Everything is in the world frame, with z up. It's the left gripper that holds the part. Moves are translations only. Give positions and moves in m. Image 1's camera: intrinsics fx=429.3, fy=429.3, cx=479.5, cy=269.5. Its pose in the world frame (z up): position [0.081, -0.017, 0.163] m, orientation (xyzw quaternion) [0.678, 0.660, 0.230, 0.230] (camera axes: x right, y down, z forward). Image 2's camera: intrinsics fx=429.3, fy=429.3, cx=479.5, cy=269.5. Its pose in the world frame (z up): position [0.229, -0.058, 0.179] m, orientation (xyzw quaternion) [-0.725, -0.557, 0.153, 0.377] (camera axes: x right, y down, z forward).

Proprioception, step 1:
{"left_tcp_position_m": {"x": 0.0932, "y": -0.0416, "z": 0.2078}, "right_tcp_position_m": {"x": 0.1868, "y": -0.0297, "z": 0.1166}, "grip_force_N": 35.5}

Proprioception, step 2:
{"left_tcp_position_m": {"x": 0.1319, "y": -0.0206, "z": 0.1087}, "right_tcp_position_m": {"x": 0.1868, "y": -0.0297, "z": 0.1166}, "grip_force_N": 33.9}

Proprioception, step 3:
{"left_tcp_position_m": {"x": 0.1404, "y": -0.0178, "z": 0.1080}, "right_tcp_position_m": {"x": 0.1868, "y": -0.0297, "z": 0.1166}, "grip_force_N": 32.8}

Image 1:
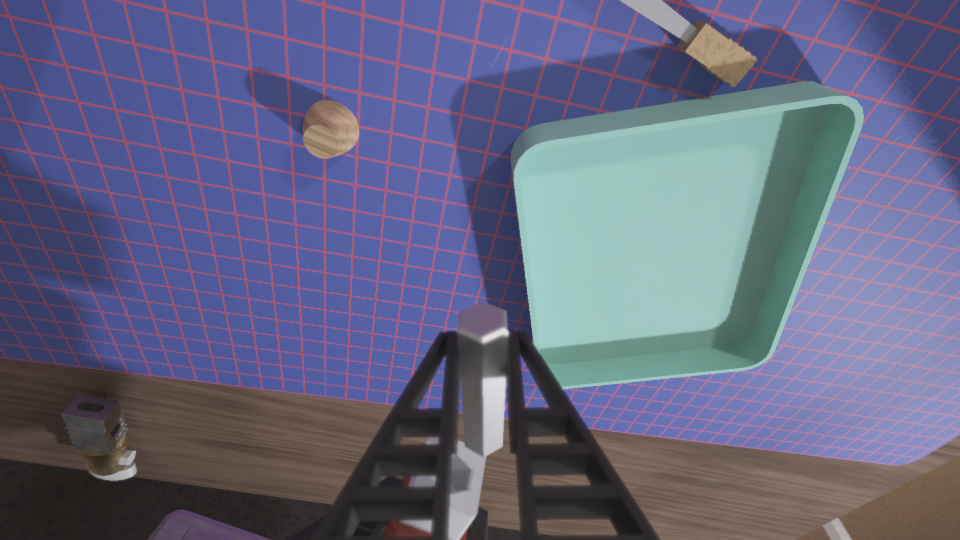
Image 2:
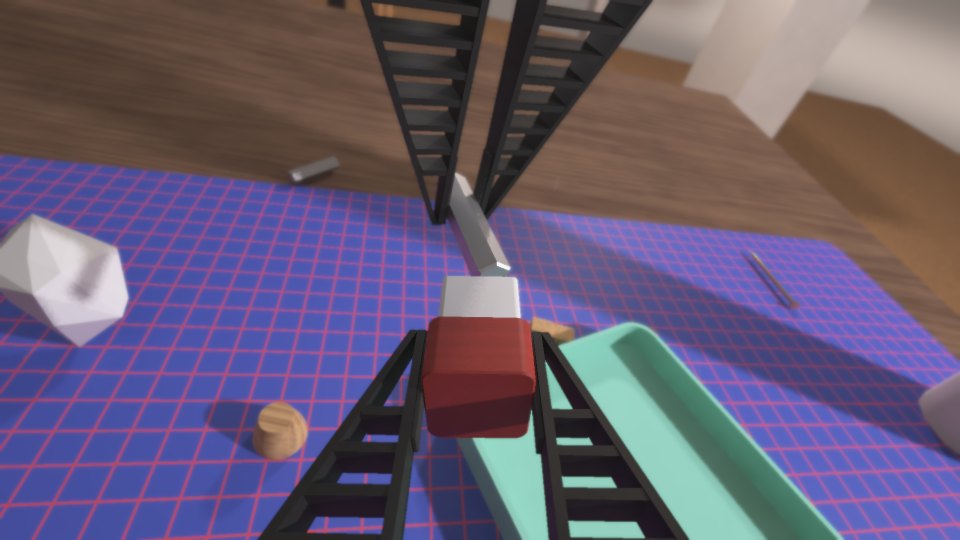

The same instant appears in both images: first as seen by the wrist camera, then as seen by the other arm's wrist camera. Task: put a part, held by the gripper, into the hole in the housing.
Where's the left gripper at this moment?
{"x": 0.1404, "y": -0.0178, "z": 0.1080}
